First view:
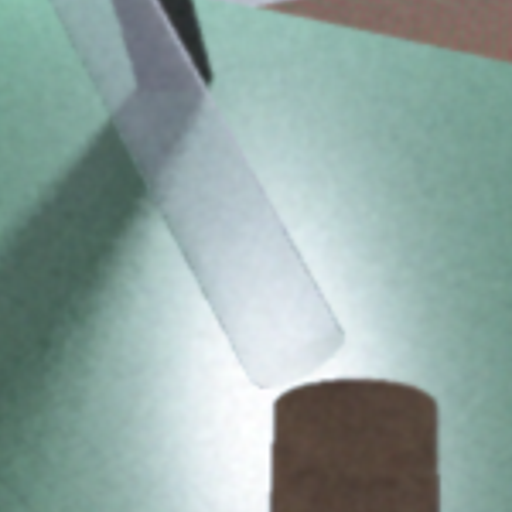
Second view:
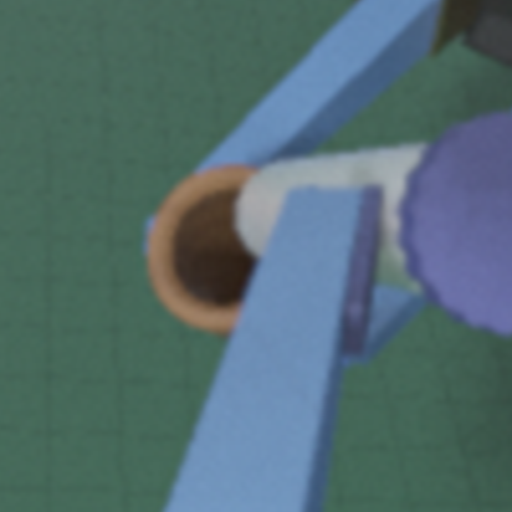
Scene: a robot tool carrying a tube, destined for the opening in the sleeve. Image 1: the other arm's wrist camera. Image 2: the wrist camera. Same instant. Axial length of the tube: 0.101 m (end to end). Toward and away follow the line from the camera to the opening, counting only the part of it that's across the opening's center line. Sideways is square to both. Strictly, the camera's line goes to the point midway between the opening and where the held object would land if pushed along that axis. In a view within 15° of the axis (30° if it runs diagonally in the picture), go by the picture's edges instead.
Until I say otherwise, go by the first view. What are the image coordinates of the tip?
(300, 363)
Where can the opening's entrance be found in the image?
(354, 404)
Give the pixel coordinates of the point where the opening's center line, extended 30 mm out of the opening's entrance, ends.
(356, 196)
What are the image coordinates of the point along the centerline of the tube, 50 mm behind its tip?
(133, 57)
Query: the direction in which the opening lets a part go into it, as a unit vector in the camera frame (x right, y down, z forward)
[0.00, 0.92, -0.40]
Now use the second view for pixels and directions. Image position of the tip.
(287, 213)
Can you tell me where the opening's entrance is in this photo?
(224, 245)
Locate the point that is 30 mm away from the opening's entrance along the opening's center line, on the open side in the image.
(143, 199)
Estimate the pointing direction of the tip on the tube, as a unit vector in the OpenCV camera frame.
[-0.29, 0.18, 0.94]
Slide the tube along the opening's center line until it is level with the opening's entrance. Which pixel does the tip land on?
(294, 217)
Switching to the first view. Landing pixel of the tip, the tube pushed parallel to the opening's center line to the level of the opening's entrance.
(300, 386)
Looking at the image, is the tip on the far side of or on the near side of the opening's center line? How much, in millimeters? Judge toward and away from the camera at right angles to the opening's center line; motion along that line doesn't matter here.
Near side, 6.7 mm
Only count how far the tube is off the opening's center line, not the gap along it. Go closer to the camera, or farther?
Farther.
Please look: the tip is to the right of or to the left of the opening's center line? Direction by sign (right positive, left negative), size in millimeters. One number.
-6.9
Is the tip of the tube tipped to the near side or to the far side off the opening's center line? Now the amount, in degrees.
Far side, 1°
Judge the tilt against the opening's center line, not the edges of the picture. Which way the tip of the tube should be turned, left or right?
It should be turned to the left.
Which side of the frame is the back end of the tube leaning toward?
Left
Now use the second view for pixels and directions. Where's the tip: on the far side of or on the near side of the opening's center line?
Near side
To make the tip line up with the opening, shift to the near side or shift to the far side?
Far side
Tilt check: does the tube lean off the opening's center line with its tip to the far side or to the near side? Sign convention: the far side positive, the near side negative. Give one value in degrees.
+28
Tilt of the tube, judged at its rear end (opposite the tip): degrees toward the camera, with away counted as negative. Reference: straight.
28°
